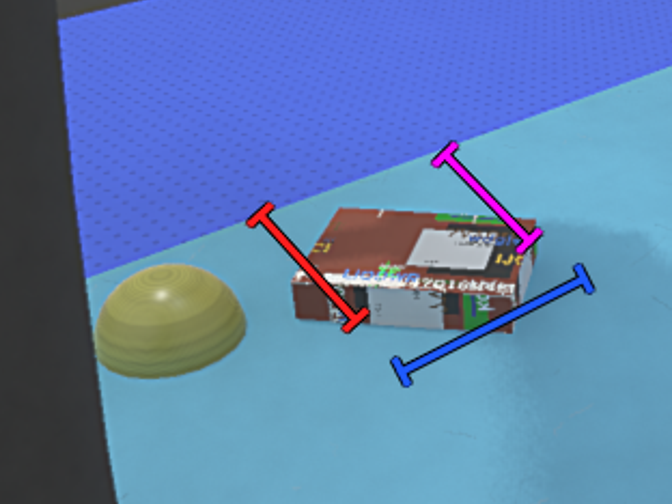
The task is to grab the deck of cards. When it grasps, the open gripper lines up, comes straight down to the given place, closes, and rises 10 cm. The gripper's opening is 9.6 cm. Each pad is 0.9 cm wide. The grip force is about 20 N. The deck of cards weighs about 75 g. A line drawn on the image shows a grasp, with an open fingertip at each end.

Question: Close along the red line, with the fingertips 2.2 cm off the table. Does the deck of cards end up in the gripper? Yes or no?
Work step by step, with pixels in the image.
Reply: Open fingertips: (260, 214) and (355, 320)
Way in: clear.
Between the pads: nothing. They close 0.5 cm short of it.
Answer: No
